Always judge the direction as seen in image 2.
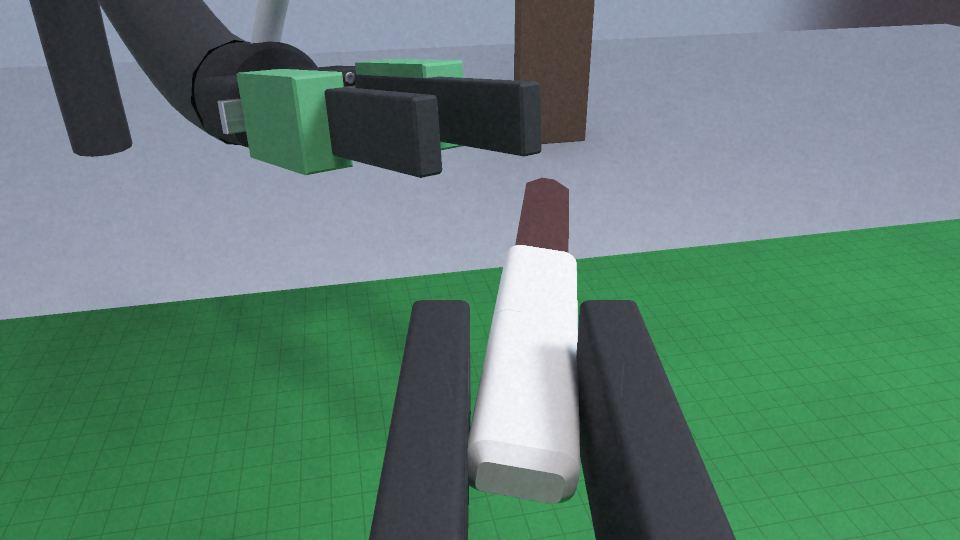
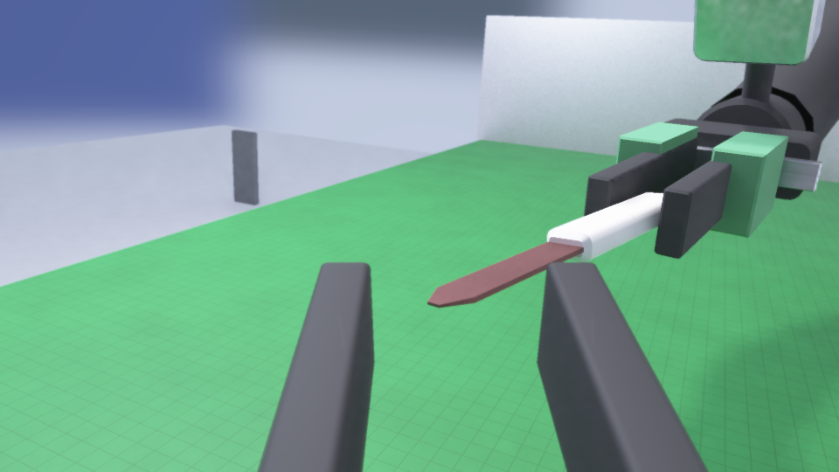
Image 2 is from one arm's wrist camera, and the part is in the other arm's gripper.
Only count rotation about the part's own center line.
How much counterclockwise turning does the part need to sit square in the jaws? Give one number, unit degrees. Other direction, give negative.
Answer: -7

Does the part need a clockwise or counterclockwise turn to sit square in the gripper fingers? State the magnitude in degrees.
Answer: 7 degrees clockwise

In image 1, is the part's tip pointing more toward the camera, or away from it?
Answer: away
